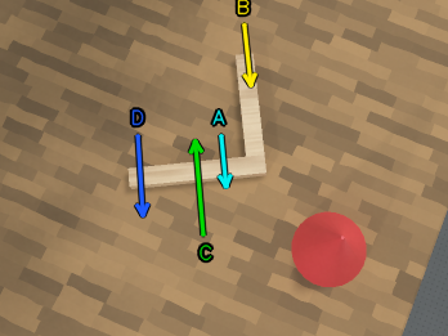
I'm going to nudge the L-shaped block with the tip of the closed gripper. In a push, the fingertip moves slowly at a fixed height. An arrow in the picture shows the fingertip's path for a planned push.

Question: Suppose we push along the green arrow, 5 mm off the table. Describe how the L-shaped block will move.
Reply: It slides, and turns clockwise by about 25° (seen from above).
